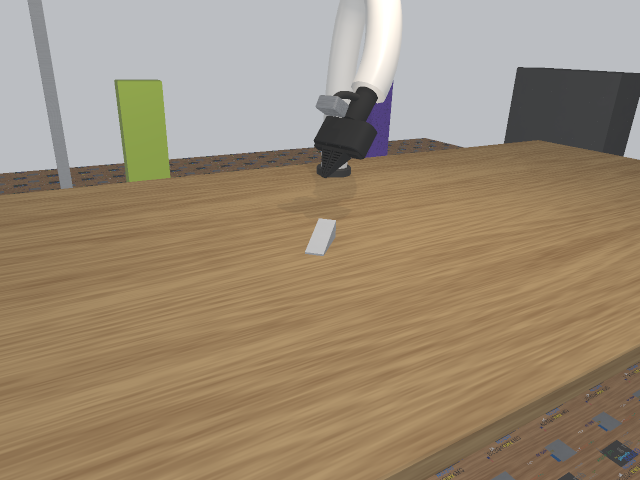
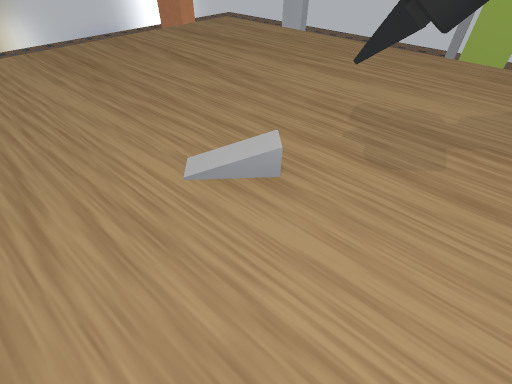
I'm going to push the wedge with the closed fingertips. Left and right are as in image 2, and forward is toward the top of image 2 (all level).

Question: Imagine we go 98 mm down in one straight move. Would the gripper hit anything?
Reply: Yes
